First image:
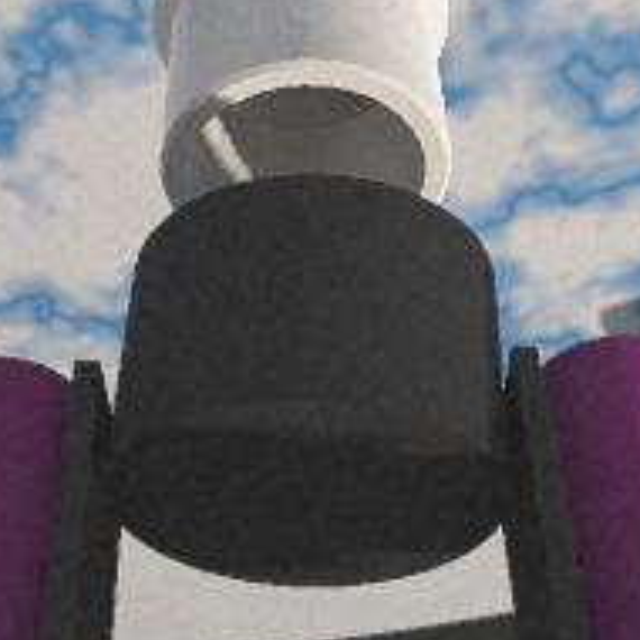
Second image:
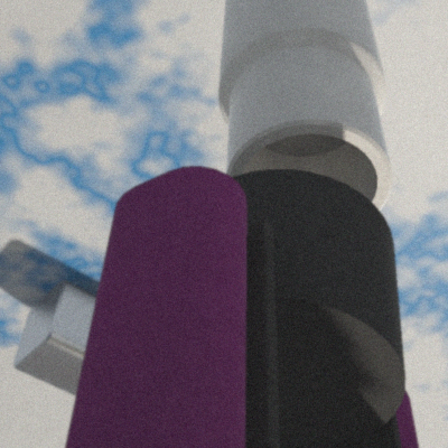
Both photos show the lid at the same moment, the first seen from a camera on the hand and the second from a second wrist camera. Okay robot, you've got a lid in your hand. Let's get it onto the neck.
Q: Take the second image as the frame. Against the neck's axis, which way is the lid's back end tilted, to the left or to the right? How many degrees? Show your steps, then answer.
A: Leading end at [287, 246]
20 mm back along its center line: [278, 369]
If it were straight, that would be at [291, 371]
The difference has a component of 13.3 px to the left
At about 7.86 px/mm, that's 13.3 / 7.86 = 1.7 mm
Its back end leans asin(1.7 / 20) = 5° that way, so its leading end points to the right
Answer: Left, 5°

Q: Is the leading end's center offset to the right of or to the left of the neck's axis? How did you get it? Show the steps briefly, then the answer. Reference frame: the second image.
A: Leading end at [287, 246], neck at [309, 186]
Gap along the axis ≈ 10.0 mm
Pushed straight on, it lands at [285, 197]
Its miss has a component of 24.5 px to the left
Scale that way ≈ 6.24 px/mm
Offset = 24.5 / 6.24 = 3.9 mm
Answer: Left

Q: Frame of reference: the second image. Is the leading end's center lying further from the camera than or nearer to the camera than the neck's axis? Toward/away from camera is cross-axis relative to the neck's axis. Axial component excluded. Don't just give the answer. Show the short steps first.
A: The second image: leading end at [287, 246], neck at [309, 186]
The first image: leading end at [314, 291], neck at [306, 176]
Let g be the gap along the axis, d the offset away from the second image's camera, and s the offset to the right in the second image
s ≈ -3.9 mm
In the second image it looks 8.6 mm out along the axis: 0.71 g + 0.71 d + 0.02 s = 8.6
In the first image it looks 0.3 mm across the axis (right is positive): 0.9 d + 0.44 s = 0.3
Solving: g = 10.0 mm, d = 2.2 mm
Answer: Further

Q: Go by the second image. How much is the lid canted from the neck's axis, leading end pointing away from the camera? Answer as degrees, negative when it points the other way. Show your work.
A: Leading end at [287, 246]
20 mm back along its center line: [278, 369]
If it were straight, that would be at [291, 371]
The difference has a component of 2.0 px nearer to the camera
At about 4.69 px/mm, that's 2.0 / 4.69 = 0.4 mm
Its back end leans asin(0.4 / 20) = 1° that way, so its leading end points further from the camera
Answer: +1

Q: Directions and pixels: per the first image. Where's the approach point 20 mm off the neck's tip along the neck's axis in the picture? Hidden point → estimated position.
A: [312, 347]

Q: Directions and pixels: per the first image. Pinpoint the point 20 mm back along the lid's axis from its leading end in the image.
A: [307, 490]

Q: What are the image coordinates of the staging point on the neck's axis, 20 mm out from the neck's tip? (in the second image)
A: [317, 292]

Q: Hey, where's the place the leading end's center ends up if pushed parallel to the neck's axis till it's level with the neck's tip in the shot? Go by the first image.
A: [310, 211]

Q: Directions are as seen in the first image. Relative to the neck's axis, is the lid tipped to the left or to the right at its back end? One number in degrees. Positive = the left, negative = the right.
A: +3

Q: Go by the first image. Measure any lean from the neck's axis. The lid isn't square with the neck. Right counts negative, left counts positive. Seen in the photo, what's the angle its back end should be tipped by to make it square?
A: -3°
